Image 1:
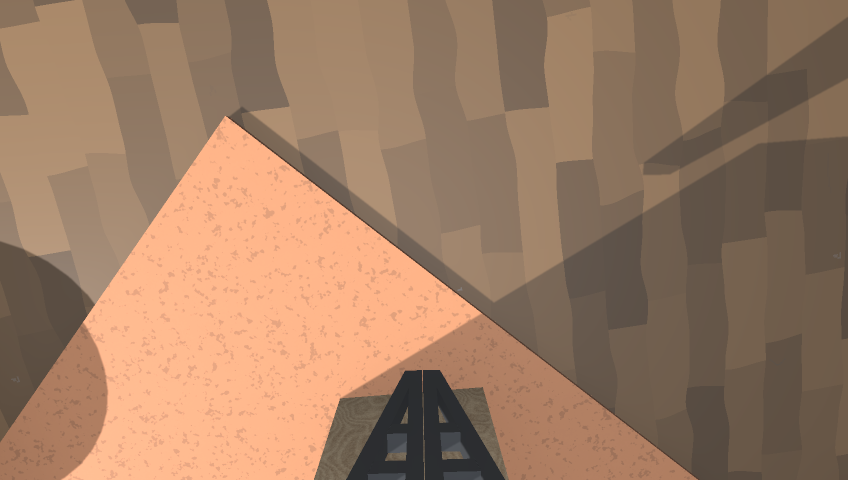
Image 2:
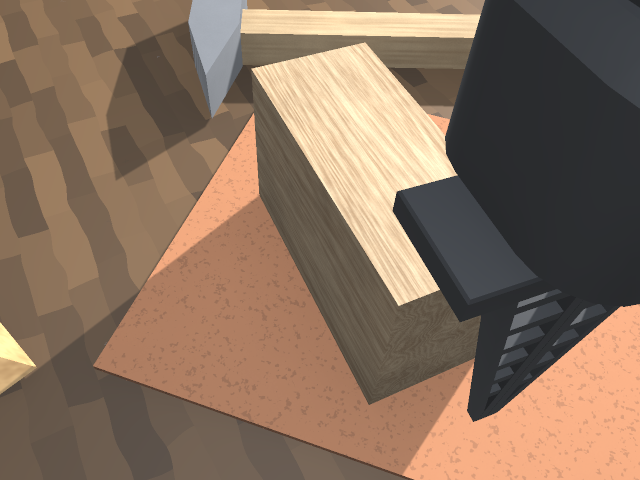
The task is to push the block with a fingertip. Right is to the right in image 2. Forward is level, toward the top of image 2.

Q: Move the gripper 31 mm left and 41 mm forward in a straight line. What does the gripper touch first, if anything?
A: The block
